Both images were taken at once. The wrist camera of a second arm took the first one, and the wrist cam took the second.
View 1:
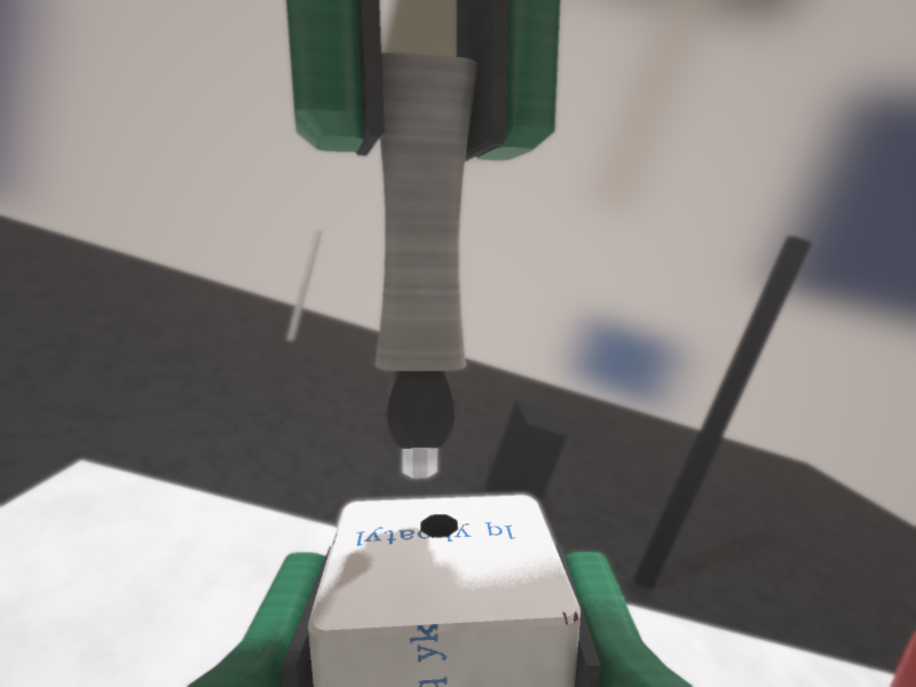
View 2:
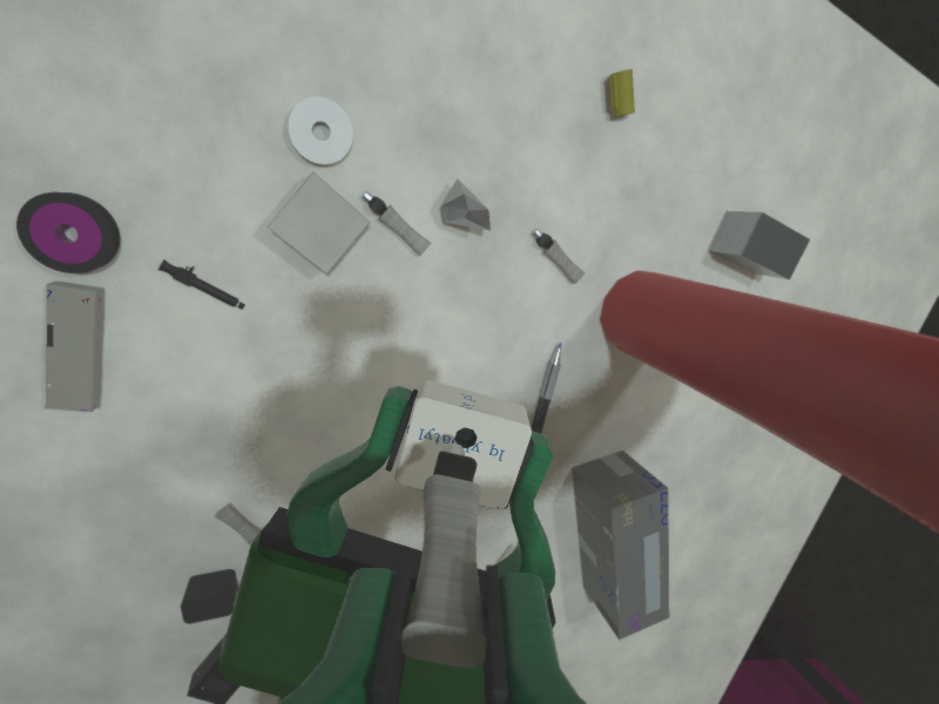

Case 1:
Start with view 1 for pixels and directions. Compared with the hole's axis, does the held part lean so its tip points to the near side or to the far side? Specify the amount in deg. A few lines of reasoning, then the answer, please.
If it were straight, the held part would be seen about 61° from end-on
It's seen about 58° from end-on
Its rear end leans 61 - 58 = 3° to the near side, so its tip points to the far side
Final answer: Far side, 3°
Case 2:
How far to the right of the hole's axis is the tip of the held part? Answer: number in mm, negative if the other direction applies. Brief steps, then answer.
Tip at (419, 469), hole at (439, 525)
Gap along the axis ≈ 10.3 mm
Pushed straight in, it lands at (421, 526)
Its miss has a component of 18.2 px left
Scale that way ≈ 6.19 px/mm
Offset = 18.2 / 6.19 = 2.9 mm
Final answer: -2.9
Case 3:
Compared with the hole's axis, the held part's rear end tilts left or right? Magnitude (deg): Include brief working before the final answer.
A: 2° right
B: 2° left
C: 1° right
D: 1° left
Tip at (419, 469)
50 mm back along its center line: (423, 118)
If it were straight, that would be at (412, 121)
The difference has a component of 11.9 px right
At about 7.83 px/mm, that's 11.9 / 7.83 = 1.5 mm
Its rear end leans asin(1.5 / 50) = 2° that way, so its tip points left
Final answer: A
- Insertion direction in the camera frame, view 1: [0.00, 0.97, 0.24]
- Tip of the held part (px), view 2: (454, 452)
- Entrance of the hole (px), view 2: (465, 438)
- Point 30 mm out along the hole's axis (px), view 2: (463, 496)
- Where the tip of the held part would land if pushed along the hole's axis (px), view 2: (455, 435)
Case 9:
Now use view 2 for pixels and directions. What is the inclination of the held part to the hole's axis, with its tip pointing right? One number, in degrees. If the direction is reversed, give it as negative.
-1
